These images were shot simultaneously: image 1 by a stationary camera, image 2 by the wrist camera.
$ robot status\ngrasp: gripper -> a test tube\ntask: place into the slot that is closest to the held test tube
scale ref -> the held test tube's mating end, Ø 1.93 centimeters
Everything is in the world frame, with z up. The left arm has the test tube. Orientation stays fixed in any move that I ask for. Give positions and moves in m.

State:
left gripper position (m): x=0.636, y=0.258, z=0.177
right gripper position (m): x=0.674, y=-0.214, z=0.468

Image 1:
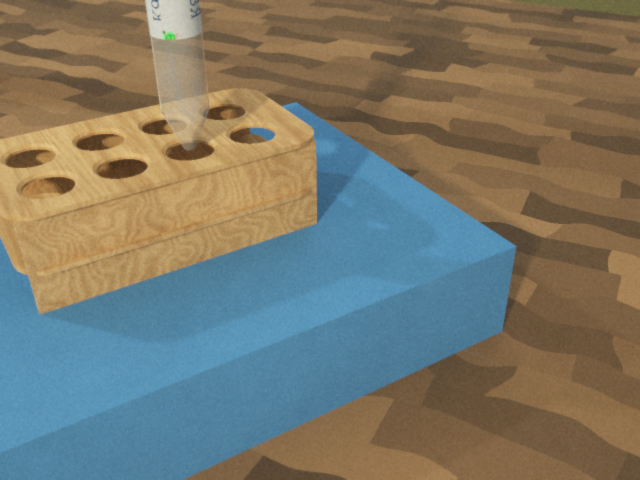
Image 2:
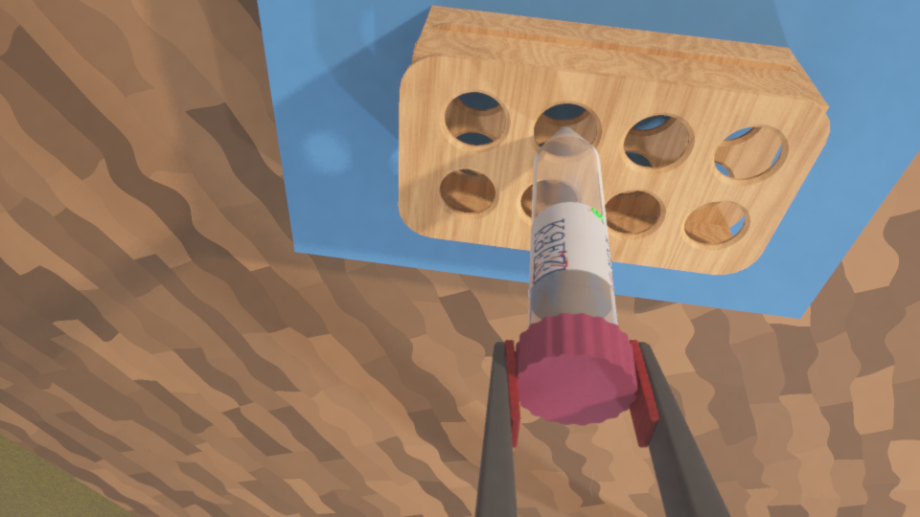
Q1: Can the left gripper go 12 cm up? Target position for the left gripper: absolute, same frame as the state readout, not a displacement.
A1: x=0.636, y=0.258, z=0.297
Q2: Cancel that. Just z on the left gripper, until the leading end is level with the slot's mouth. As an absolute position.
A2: x=0.636, y=0.258, z=0.177
